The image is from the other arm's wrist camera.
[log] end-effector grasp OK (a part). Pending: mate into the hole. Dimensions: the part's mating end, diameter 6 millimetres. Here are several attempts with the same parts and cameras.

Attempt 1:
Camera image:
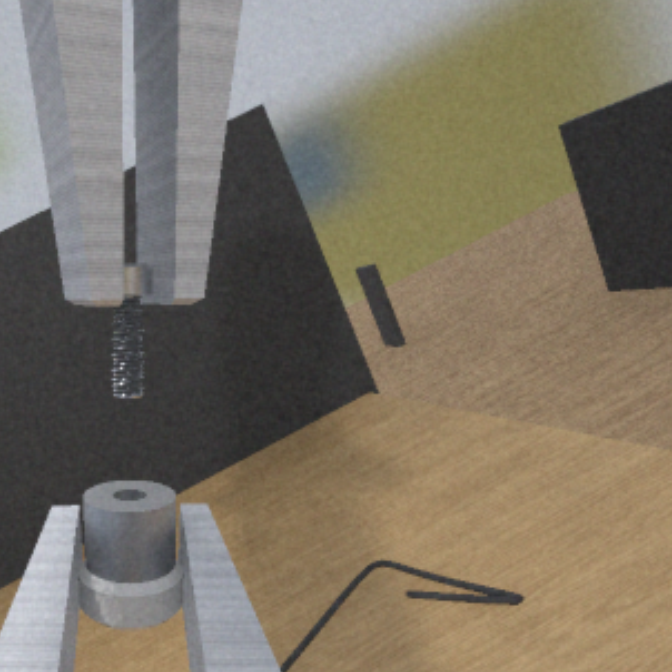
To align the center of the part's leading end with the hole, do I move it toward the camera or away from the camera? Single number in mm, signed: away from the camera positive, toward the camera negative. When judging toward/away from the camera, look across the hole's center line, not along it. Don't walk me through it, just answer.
0

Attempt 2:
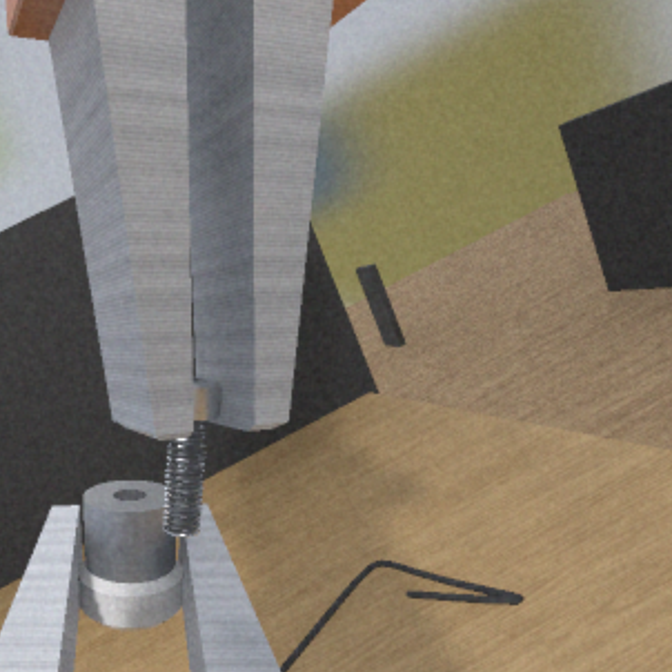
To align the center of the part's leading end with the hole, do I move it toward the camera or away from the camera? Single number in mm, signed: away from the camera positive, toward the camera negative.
23

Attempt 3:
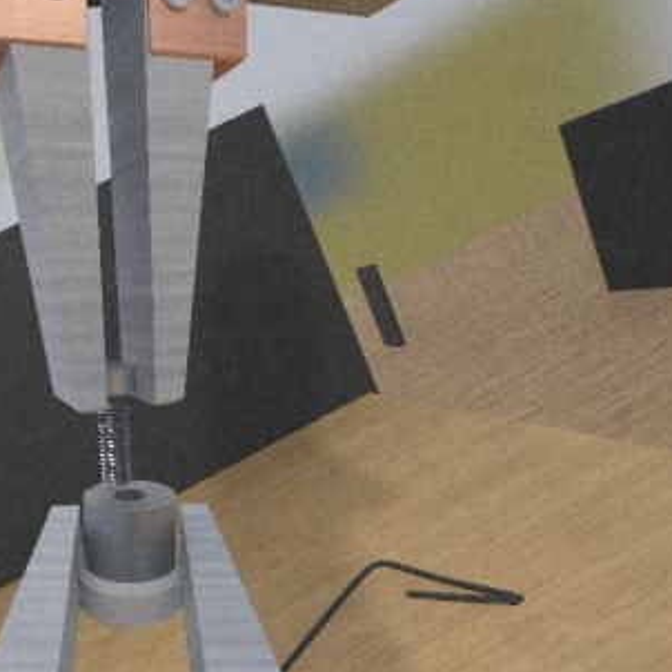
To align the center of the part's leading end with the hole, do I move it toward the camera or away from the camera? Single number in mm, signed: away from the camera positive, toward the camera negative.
-3

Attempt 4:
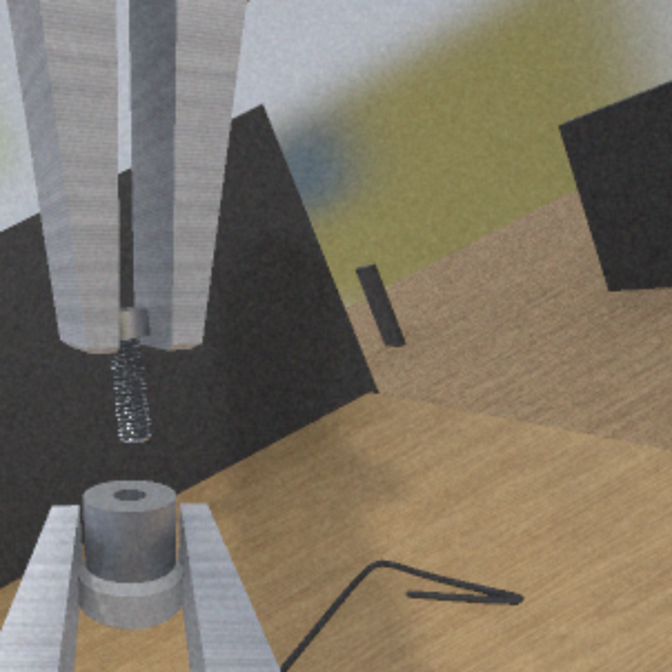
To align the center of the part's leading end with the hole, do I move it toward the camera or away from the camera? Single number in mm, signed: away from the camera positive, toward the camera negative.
4

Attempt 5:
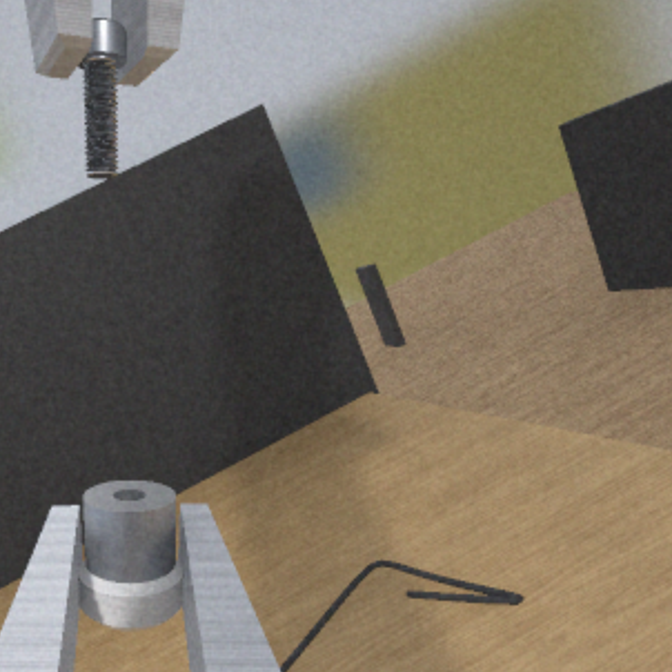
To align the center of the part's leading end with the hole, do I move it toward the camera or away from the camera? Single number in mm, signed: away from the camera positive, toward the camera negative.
-4
